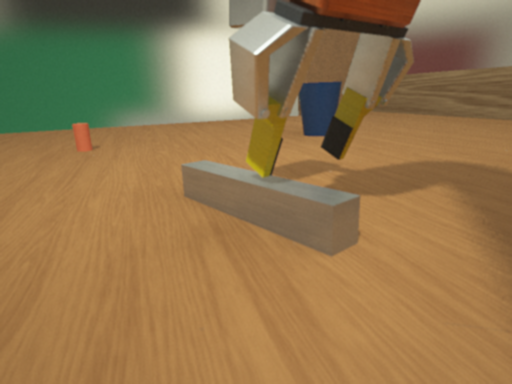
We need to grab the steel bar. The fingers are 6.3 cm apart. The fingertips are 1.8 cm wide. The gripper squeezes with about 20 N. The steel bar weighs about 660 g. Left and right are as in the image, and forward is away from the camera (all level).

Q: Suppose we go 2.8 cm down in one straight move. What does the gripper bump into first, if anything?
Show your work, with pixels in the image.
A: Path of the gripper's tip: [298, 160] to [298, 199]
Height above the table: 3.3 cm to 0.5 cm
After 0.4 cm, a finger hits the steel bar at [263, 183].
Answer: The steel bar
